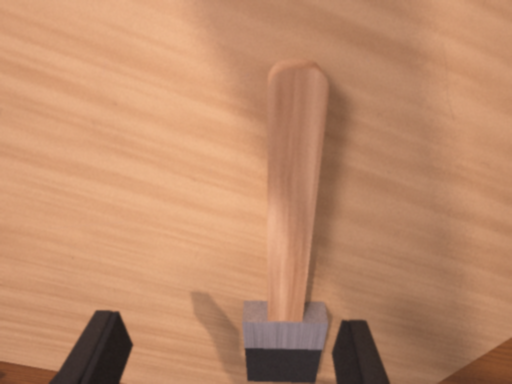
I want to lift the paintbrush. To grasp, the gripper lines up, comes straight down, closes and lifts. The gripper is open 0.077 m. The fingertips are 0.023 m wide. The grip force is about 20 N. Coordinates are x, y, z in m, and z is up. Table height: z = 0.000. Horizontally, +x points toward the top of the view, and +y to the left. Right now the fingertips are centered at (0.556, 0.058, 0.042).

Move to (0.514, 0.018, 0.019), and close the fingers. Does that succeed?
No.

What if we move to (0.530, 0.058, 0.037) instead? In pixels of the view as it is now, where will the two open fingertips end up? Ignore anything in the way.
(146, 352) and (324, 359)

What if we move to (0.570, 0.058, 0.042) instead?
(117, 306) and (342, 314)
